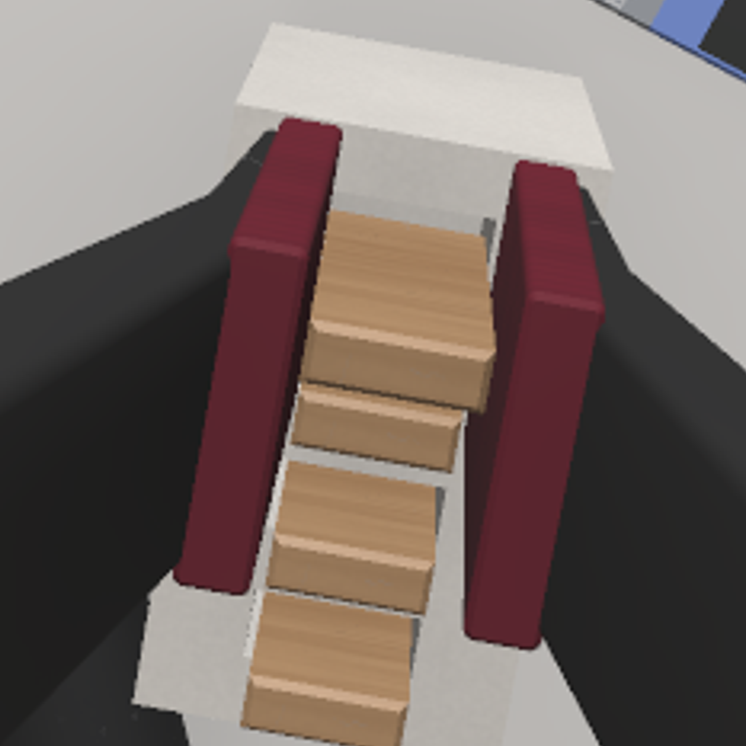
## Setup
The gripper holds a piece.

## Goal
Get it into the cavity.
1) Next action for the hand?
It's lined up and straight, so push it straight in.
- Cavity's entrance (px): [405, 239]
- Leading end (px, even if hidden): [402, 247]
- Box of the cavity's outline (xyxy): [313, 189, 497, 289]
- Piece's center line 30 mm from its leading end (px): [397, 360]
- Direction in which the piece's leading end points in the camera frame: [0.02, -0.12, 0.99]
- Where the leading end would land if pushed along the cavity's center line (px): [403, 239]
